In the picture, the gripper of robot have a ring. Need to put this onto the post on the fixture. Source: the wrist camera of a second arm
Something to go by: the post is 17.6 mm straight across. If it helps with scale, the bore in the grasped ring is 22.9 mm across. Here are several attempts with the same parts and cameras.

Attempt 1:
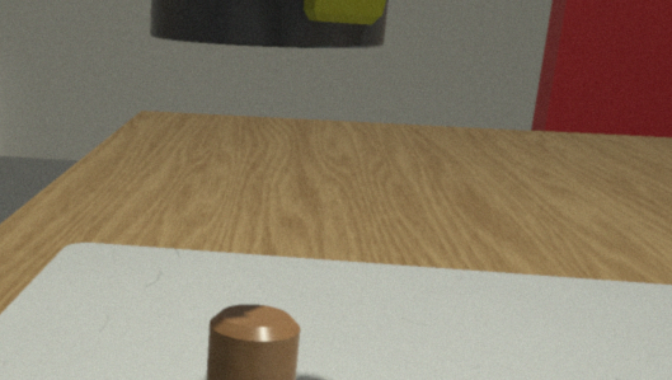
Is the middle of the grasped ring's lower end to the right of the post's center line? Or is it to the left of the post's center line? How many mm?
1.7 mm left
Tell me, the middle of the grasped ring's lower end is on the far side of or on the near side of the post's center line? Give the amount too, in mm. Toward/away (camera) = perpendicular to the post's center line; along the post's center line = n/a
1.9 mm to the far side
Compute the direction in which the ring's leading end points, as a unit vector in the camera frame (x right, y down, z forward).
[-0.03, 0.94, 0.33]

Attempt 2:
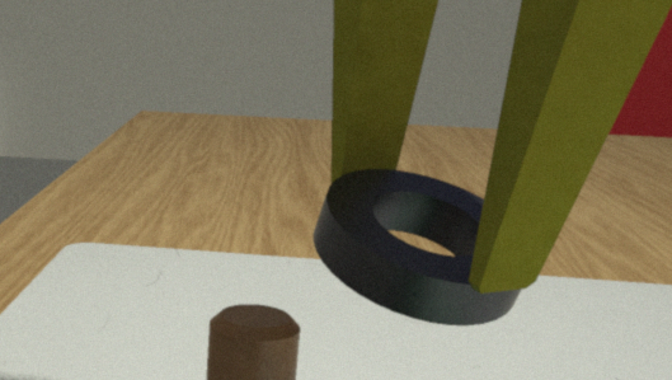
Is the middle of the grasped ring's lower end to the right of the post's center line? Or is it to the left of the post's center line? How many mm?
29.3 mm right
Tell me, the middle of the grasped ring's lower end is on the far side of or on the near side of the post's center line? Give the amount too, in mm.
14.6 mm to the far side
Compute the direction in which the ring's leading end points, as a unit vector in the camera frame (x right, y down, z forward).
[-0.18, 0.79, 0.59]

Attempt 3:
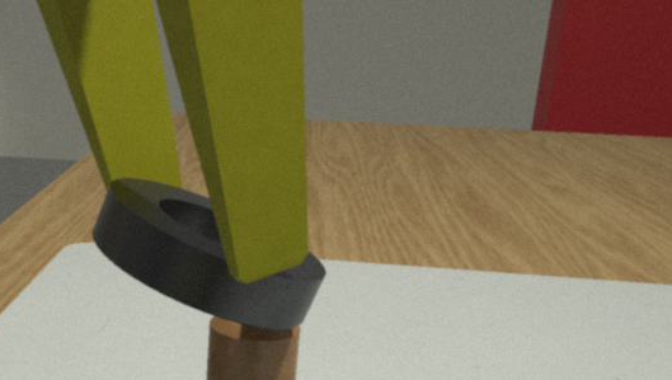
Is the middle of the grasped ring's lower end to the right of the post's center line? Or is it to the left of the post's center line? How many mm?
11.0 mm left
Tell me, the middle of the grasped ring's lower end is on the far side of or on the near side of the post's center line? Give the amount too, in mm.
10.6 mm to the near side
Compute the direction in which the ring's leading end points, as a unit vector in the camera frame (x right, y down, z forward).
[-0.37, 0.87, 0.32]
